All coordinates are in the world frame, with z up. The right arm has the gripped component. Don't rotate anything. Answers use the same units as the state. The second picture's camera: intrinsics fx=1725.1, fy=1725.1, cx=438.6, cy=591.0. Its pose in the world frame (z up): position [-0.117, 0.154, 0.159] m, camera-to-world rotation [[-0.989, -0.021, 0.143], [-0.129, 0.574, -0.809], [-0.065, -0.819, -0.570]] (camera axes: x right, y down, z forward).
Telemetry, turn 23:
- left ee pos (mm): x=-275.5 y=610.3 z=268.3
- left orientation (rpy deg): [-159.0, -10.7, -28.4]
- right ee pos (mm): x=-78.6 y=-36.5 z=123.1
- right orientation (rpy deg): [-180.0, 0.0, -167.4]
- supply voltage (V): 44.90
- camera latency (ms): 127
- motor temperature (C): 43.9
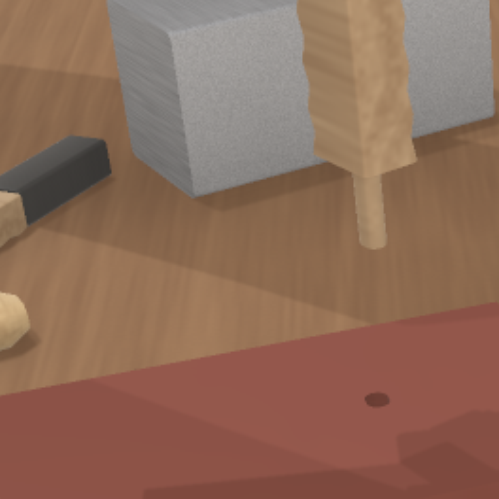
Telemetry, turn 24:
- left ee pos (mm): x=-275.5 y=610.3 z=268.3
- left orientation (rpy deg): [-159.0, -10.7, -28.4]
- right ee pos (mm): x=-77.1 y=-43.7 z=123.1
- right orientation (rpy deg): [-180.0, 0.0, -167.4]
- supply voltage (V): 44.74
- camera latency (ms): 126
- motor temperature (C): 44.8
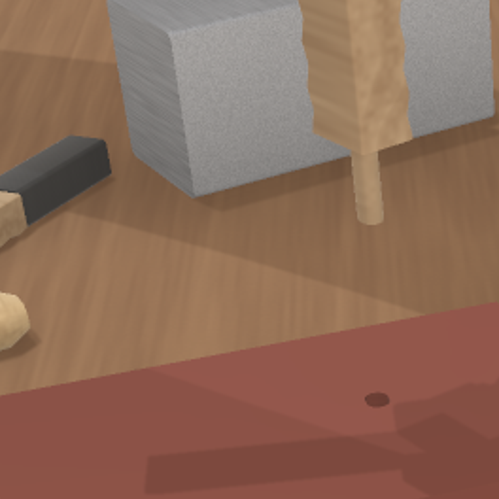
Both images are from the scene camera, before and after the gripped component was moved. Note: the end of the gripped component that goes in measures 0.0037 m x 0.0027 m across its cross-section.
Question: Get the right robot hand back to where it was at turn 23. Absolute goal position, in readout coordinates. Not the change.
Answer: x=-78.6 y=-36.5 z=123.1
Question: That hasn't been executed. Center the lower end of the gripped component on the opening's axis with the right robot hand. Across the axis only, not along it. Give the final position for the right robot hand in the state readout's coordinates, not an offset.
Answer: x=-75.4 y=-45.1 z=123.1
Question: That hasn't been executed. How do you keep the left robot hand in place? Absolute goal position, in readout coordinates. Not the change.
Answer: x=-275.5 y=610.3 z=268.3
